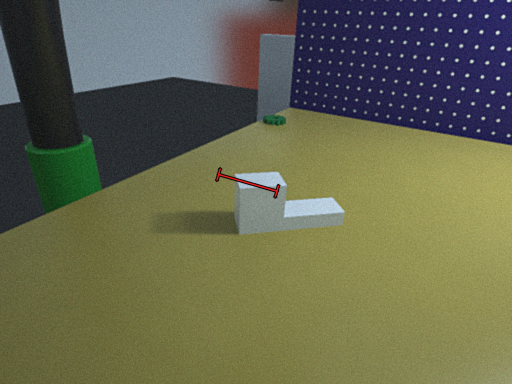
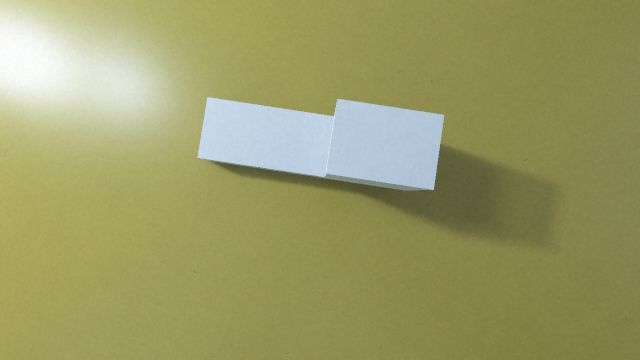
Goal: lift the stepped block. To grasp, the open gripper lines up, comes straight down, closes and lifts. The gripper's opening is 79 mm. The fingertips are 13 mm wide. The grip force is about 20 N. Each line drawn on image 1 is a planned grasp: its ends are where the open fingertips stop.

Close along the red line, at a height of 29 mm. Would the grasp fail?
Yes
